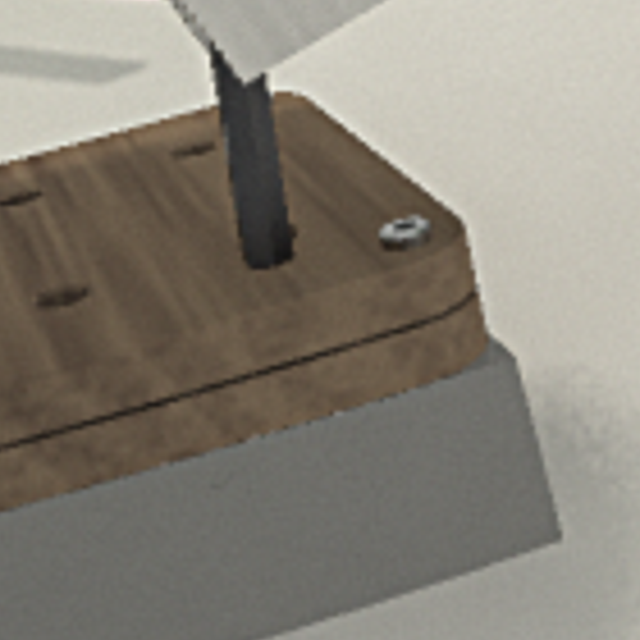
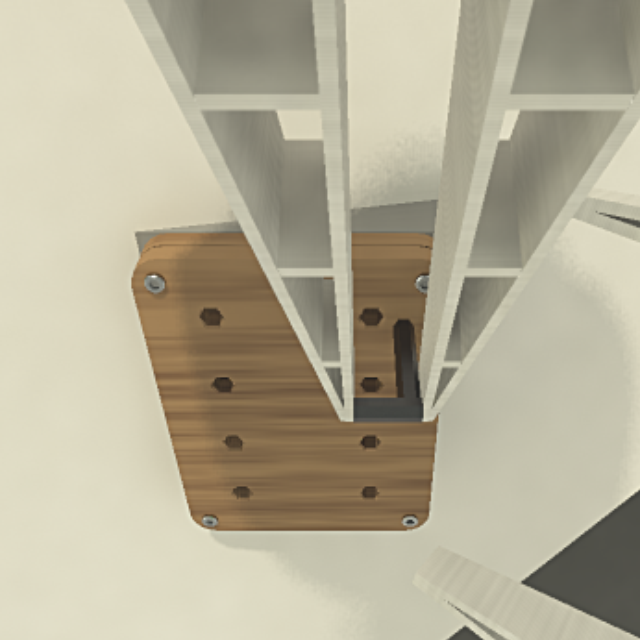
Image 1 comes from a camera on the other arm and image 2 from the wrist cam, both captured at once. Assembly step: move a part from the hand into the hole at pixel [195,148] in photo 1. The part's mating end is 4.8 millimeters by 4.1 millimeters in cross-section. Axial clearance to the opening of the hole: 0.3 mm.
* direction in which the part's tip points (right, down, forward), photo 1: [0.15, 0.98, 0.14]
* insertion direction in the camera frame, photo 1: [0.22, 0.96, 0.15]
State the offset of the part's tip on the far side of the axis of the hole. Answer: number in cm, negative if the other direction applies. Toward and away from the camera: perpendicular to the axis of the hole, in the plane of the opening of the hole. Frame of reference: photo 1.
-4.29
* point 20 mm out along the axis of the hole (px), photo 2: x=196, y=374
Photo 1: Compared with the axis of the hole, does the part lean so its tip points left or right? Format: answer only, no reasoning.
left
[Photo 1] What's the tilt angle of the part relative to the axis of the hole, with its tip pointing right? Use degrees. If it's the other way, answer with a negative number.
-4
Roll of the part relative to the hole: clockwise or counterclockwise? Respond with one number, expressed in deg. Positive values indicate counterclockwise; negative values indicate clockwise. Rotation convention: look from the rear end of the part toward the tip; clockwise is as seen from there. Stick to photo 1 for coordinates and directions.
0
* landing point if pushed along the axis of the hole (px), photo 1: x=269, y=264
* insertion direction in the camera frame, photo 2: [0.00, -0.70, 0.72]
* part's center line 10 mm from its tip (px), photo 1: x=251, y=152
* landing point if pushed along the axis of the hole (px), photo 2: x=403, y=325
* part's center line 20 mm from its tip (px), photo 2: x=407, y=377
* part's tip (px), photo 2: x=403, y=326
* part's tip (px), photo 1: x=269, y=261
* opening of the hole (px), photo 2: x=211, y=317
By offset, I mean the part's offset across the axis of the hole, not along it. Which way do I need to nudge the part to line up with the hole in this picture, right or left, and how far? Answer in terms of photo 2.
Left, 43.0 mm
